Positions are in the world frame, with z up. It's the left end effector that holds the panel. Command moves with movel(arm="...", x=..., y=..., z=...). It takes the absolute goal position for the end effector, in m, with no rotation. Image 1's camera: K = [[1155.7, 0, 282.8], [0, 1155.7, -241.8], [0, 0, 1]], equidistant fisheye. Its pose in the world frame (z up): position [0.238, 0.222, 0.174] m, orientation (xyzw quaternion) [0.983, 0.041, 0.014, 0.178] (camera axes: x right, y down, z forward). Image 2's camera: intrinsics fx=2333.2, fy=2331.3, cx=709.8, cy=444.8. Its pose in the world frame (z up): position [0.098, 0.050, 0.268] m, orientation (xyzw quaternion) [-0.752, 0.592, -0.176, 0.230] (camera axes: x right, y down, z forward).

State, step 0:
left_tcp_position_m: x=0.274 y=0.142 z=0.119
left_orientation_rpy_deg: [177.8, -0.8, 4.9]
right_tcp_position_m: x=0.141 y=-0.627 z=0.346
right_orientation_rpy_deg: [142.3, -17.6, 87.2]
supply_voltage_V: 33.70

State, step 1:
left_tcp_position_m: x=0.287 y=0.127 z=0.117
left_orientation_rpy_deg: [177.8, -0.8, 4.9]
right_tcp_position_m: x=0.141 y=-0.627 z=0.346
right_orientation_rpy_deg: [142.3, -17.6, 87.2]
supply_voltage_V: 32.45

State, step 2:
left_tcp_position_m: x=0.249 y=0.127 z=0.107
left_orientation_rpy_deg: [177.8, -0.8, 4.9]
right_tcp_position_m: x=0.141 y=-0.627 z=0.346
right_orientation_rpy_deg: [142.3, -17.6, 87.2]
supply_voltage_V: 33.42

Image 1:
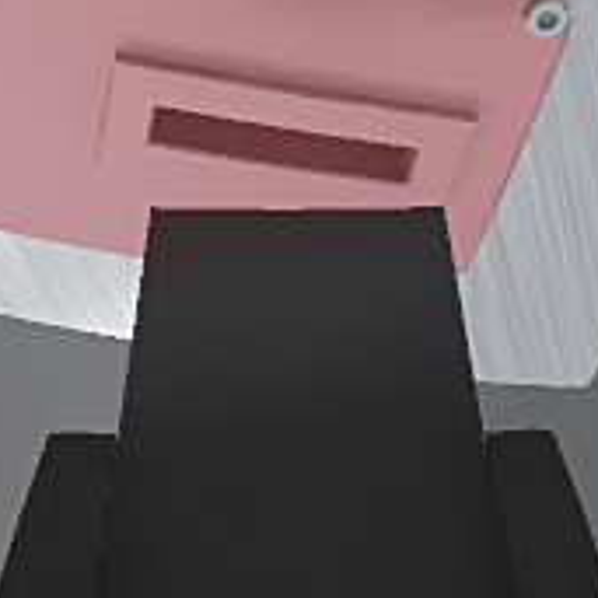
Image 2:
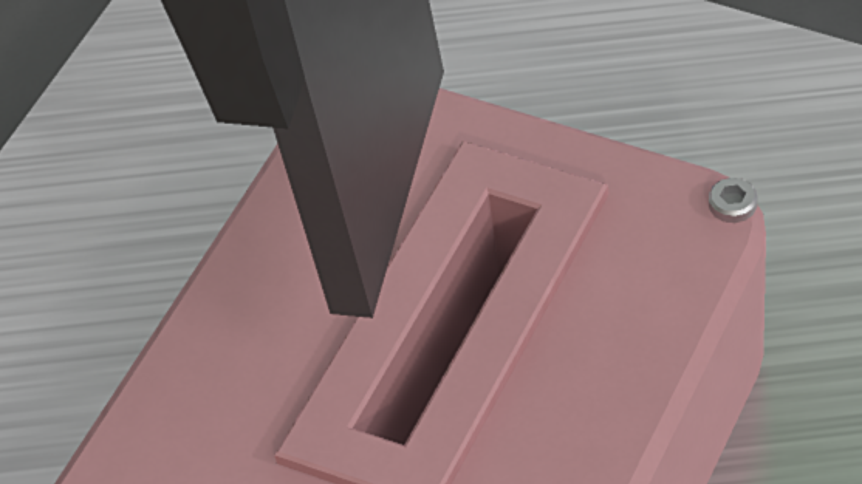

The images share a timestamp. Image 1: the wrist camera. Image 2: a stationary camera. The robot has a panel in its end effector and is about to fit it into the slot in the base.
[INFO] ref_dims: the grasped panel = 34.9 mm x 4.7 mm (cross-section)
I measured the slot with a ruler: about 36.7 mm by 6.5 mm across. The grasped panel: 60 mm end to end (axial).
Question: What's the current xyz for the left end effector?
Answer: x=0.249 y=0.127 z=0.107
